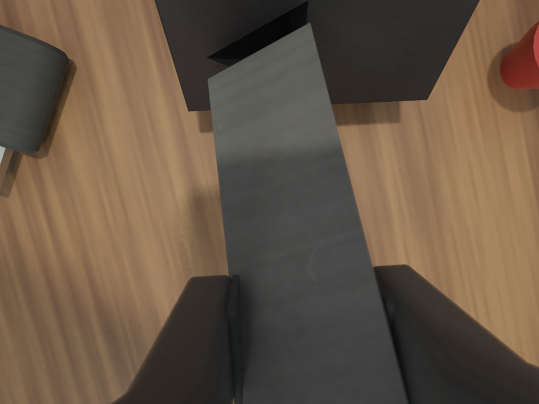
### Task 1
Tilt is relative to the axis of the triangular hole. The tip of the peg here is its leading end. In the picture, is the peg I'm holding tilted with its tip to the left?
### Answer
Yes

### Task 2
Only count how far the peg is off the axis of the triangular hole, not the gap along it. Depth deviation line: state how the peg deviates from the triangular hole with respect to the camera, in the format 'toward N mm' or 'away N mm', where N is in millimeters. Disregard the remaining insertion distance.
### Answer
away 1.4 mm

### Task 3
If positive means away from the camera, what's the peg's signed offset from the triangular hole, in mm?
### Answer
+1.4 mm

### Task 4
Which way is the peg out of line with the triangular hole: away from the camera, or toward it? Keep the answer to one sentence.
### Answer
It is out of line away from the camera.

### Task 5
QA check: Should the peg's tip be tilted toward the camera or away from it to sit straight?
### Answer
The tip should be tilted 5.1° away from the camera.

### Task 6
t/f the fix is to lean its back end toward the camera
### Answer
true
